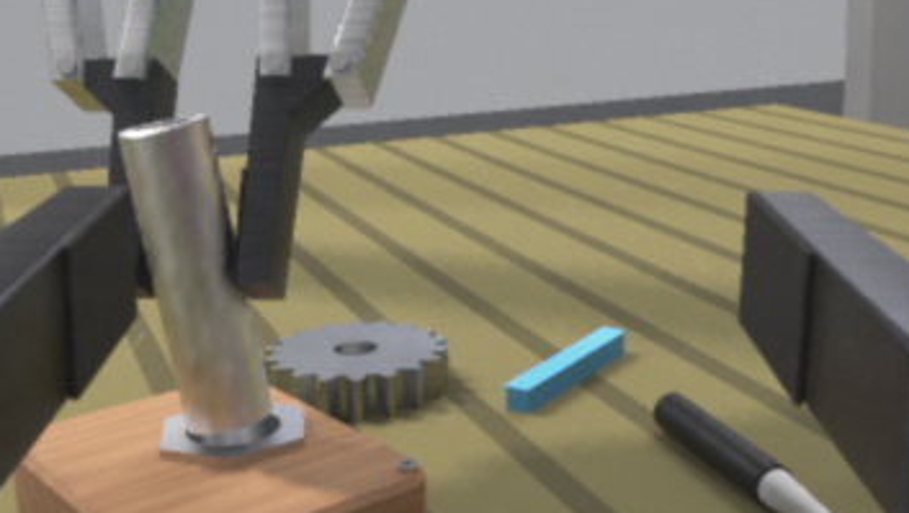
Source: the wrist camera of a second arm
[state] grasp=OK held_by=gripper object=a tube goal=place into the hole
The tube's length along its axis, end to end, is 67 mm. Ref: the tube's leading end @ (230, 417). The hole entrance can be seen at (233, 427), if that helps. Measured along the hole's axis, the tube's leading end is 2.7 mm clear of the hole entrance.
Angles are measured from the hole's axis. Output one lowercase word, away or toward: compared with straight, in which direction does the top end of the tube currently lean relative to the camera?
away

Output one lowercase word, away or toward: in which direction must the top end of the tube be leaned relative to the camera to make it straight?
toward

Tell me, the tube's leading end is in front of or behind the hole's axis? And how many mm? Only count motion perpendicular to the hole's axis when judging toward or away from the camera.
In front, 1 mm

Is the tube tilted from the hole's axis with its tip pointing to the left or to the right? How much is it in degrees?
Right, 8°

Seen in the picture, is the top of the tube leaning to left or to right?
left
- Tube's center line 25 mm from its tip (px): (205, 310)
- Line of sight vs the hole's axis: 69°
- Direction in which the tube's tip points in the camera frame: [0.18, 0.97, 0.18]
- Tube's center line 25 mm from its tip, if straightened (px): (222, 310)
